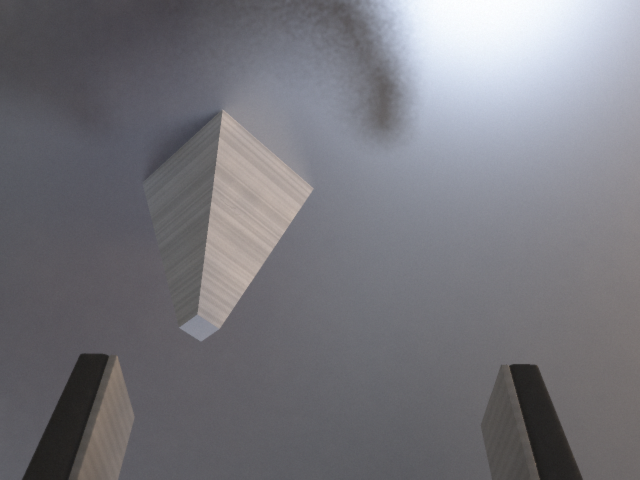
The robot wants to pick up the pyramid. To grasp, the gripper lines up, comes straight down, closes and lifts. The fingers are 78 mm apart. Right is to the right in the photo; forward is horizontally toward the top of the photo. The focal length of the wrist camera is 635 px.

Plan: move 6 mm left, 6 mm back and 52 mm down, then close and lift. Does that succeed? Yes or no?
Yes
